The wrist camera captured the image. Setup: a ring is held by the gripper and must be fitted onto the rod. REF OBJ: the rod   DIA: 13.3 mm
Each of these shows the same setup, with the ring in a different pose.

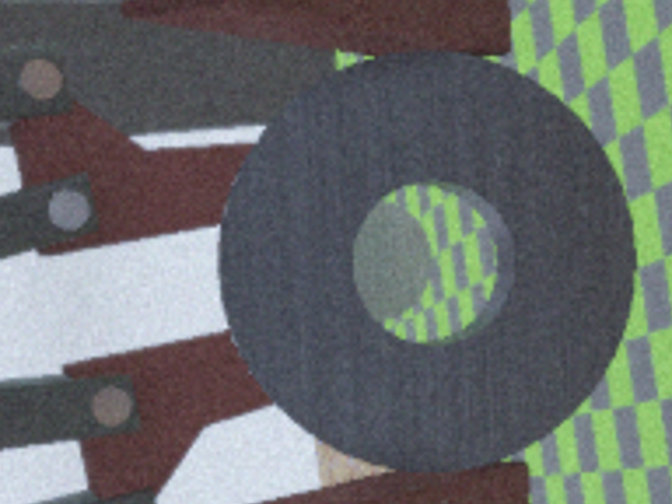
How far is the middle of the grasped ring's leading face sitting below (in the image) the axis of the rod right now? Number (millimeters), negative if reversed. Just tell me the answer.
0
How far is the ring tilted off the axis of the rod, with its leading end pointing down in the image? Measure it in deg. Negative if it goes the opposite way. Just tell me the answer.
1
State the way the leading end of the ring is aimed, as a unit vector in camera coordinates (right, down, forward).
[-0.23, -0.06, 0.97]

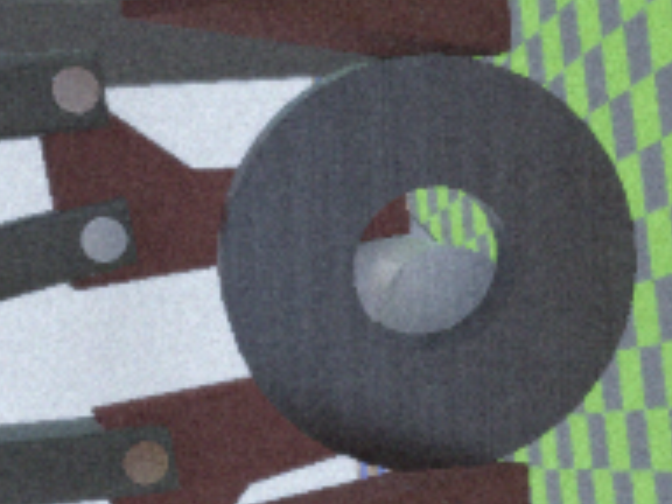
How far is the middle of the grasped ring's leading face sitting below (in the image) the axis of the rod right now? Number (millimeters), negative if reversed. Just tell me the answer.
-6
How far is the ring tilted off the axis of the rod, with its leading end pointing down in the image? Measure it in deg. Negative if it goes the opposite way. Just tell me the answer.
-5
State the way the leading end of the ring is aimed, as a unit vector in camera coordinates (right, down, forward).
[-0.25, -0.20, 0.95]

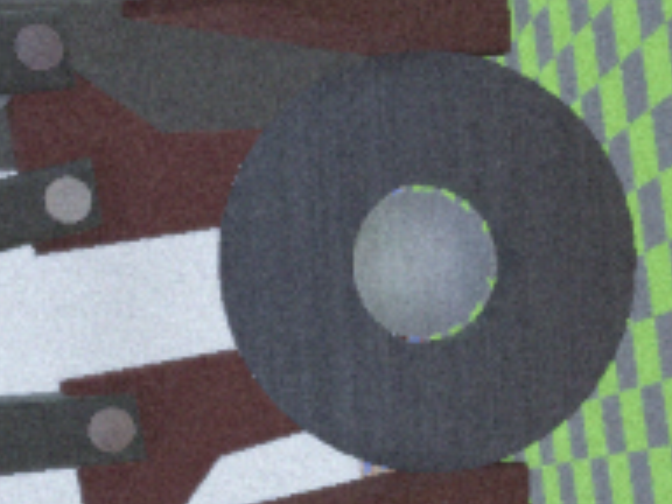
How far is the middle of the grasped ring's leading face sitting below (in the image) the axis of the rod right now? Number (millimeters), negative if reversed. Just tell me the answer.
0
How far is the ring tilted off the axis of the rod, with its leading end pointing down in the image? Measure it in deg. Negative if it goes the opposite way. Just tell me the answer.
0
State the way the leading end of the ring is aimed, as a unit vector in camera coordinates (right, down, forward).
[-0.23, -0.06, 0.97]

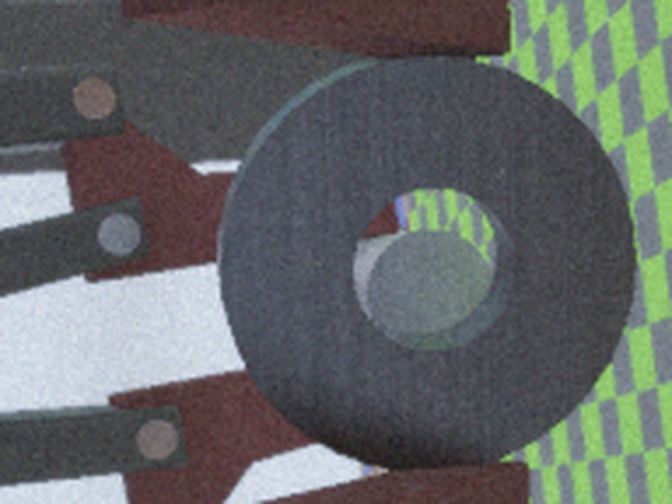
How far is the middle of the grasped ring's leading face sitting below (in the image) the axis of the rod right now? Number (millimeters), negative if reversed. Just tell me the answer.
-4
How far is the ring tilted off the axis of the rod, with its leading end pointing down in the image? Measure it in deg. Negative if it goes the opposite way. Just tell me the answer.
-9
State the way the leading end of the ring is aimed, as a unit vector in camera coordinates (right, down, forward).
[-0.24, -0.22, 0.95]

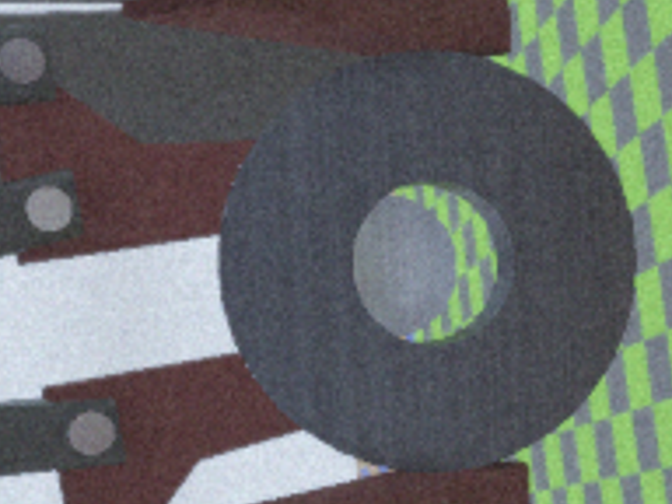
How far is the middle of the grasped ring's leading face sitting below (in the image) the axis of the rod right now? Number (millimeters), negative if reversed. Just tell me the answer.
0
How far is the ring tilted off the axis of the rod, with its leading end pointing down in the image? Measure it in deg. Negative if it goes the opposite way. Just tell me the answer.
-1
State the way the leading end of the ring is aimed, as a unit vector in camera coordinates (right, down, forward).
[-0.23, -0.06, 0.97]

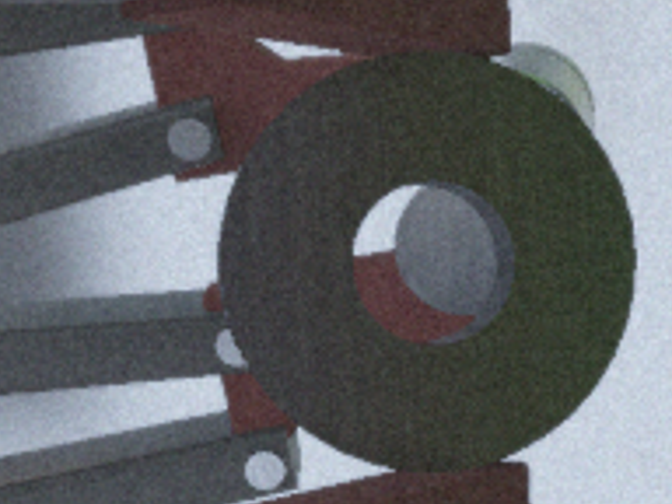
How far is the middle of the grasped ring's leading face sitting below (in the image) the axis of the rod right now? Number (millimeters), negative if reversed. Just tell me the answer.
0
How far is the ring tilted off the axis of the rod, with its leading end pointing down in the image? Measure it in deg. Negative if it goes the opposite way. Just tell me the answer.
13
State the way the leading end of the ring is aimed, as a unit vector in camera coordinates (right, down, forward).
[-0.23, -0.06, 0.97]

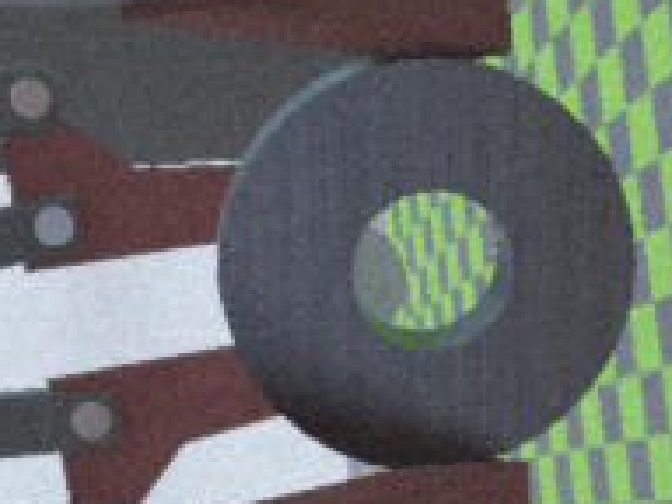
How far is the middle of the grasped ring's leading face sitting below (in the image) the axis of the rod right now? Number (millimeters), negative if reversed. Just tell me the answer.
-3
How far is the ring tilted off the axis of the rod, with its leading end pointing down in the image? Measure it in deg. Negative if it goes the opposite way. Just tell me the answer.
-12
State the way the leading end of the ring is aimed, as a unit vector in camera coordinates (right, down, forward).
[-0.23, -0.27, 0.94]

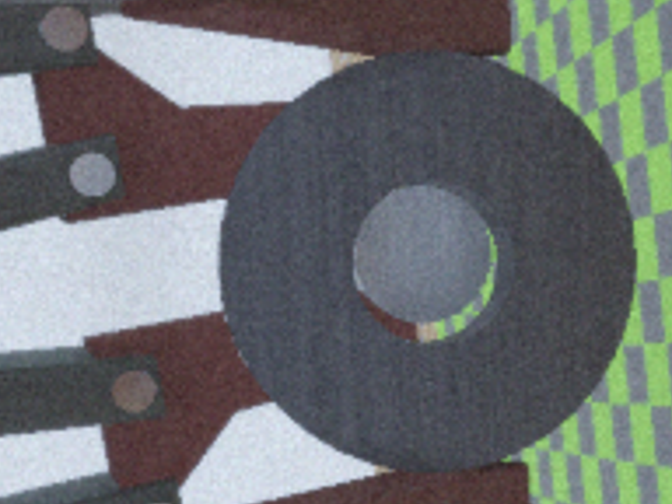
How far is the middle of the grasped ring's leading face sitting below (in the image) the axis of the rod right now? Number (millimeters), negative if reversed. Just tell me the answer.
0
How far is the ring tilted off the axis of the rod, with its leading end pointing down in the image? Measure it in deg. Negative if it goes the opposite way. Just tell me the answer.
6
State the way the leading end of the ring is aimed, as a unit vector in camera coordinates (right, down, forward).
[-0.23, -0.06, 0.97]
